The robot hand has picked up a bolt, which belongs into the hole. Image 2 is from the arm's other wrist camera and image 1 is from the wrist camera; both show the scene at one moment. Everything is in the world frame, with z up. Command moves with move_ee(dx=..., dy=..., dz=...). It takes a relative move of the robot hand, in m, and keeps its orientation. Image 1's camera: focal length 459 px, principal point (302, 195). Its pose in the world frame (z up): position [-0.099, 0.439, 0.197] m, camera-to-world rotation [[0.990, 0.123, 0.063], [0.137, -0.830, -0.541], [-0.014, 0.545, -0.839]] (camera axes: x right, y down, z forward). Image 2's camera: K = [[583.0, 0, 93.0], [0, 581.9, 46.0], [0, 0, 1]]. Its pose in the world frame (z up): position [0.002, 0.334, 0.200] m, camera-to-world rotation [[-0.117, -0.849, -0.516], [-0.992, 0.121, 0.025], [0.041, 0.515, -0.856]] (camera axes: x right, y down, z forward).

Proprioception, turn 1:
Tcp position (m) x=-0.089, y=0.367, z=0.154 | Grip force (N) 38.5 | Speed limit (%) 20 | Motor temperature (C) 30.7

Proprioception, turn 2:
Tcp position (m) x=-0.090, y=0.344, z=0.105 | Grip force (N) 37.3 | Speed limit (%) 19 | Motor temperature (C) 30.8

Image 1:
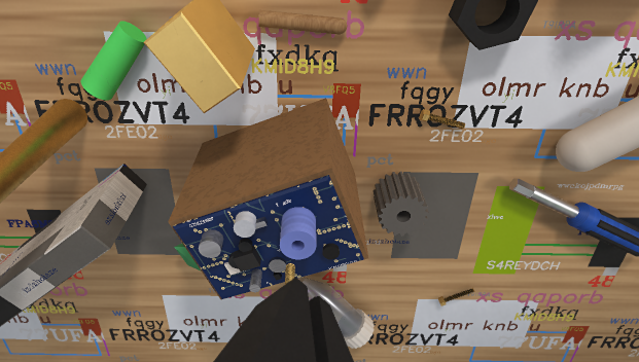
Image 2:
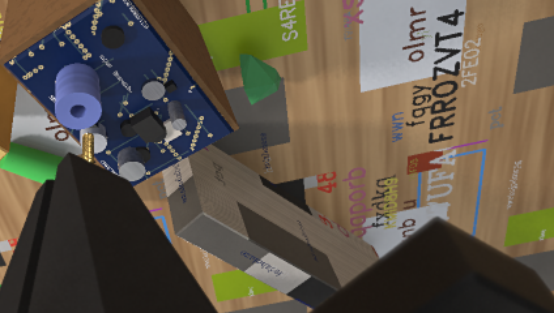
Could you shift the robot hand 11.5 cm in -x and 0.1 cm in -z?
move_ee(dx=-0.115, dy=0.000, dz=-0.001)
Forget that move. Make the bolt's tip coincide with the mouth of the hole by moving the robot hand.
move_ee(dx=0.002, dy=0.002, dz=-0.008)
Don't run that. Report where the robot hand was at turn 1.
x=-0.089, y=0.367, z=0.154
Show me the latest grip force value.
37.3 N
